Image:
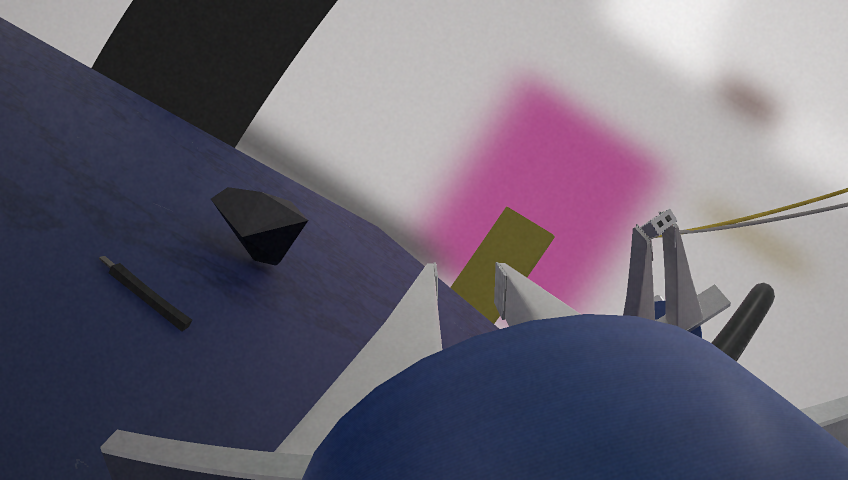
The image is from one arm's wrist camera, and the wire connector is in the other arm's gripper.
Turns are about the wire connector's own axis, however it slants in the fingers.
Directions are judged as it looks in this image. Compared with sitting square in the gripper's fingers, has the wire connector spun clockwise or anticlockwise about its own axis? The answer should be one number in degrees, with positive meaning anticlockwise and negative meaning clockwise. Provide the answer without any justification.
+4.6
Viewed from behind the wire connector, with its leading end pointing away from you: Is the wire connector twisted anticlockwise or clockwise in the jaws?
clockwise
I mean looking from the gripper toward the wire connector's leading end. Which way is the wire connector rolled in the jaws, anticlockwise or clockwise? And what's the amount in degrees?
4.6° clockwise
